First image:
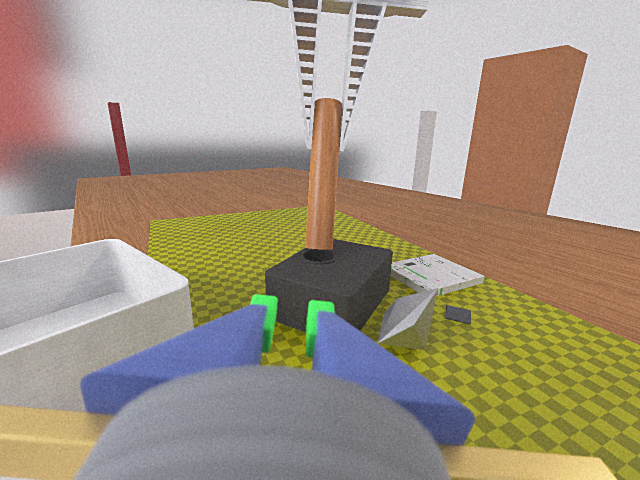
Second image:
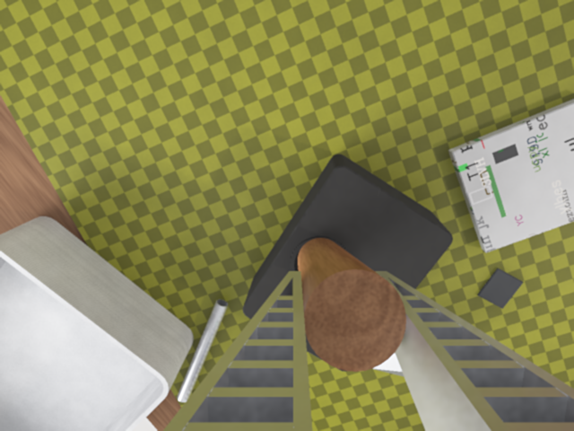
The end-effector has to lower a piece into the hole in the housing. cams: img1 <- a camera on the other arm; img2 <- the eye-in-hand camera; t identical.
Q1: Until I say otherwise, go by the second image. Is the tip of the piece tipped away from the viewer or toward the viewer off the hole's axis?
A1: Away

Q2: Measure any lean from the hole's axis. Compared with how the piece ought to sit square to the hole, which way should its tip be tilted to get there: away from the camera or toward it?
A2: Toward it

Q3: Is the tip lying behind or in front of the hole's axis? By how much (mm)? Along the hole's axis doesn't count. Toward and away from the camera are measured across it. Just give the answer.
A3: 5 mm in front

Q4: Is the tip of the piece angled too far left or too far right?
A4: Too far left

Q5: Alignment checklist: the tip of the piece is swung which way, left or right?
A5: left

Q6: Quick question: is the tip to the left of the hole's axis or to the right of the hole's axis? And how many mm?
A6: 0 mm

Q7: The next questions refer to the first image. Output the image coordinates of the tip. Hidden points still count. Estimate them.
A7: (318, 248)

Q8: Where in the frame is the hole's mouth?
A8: (319, 255)

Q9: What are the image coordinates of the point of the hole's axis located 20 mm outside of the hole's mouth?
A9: (319, 231)

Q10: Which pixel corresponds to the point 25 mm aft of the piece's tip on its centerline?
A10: (320, 217)

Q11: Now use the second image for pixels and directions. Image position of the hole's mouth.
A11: (320, 266)

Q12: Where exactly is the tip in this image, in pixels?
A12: (320, 260)

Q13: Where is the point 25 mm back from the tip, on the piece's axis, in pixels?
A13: (324, 267)

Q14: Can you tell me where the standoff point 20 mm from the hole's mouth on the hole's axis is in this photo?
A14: (320, 283)

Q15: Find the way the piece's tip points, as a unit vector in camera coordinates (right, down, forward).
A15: [0.00, -0.01, 1.00]

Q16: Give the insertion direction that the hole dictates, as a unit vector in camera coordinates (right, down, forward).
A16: [0.06, -0.29, 0.95]

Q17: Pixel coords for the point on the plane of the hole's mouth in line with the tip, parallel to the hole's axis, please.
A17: (320, 257)

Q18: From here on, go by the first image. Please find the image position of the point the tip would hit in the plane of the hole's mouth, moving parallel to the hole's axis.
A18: (318, 253)

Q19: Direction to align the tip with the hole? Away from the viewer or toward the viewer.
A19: Toward

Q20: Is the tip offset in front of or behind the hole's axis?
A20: Behind
